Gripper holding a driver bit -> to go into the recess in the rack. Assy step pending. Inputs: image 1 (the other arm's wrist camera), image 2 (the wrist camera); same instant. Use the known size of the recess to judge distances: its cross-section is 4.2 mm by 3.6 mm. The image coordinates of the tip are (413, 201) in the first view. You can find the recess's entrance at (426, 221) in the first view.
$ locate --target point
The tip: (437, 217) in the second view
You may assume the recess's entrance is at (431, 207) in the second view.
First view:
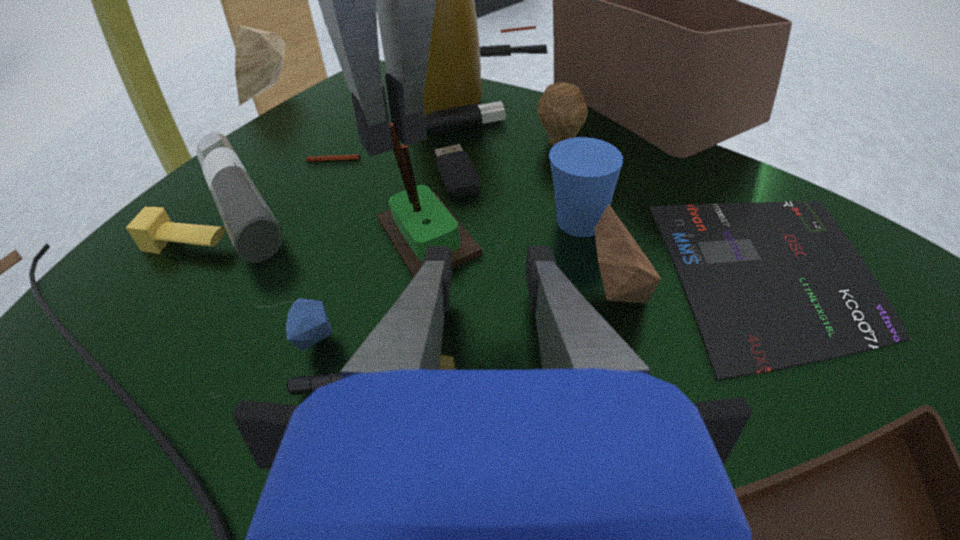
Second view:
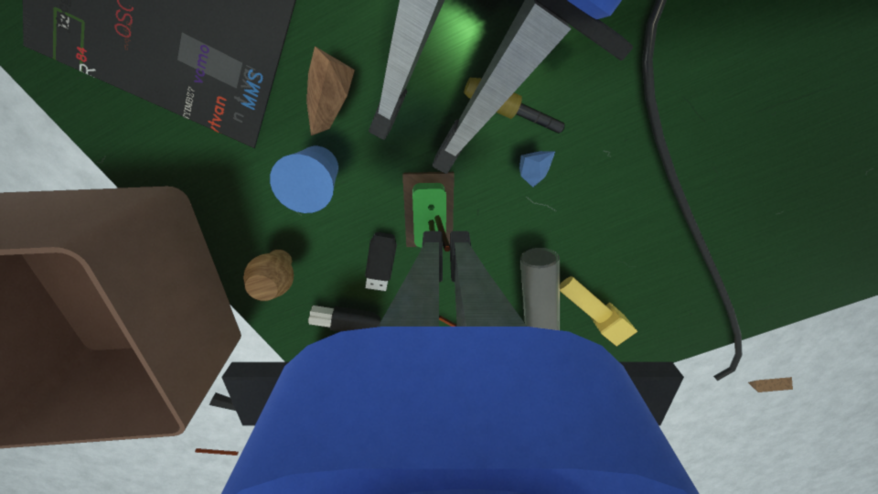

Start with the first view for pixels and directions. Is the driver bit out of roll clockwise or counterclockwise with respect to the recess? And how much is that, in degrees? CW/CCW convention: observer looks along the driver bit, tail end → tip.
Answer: Can't tell exactly from this view: probably between 13 deg clockwise and 30 deg counterclockwise. I'd look again from closer, or from another side.
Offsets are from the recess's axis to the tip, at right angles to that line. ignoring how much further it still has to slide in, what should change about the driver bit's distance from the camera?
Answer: make it closer
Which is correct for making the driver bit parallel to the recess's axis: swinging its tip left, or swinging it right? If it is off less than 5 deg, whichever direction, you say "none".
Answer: none
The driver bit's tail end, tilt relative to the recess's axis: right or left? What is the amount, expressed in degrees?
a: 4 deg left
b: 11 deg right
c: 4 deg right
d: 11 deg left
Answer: a
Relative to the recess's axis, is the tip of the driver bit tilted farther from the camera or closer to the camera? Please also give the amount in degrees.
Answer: Farther, 1 deg
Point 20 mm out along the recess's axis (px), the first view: (418, 182)
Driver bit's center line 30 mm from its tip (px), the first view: (394, 139)
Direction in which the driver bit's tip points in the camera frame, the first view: [0.15, 0.67, 0.73]
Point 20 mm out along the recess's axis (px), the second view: (432, 221)
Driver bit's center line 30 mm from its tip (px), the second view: (445, 242)
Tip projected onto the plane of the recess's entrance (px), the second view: (436, 210)
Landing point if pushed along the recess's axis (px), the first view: (418, 222)
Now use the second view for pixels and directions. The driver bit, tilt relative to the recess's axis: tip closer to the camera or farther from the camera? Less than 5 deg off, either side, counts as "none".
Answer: none
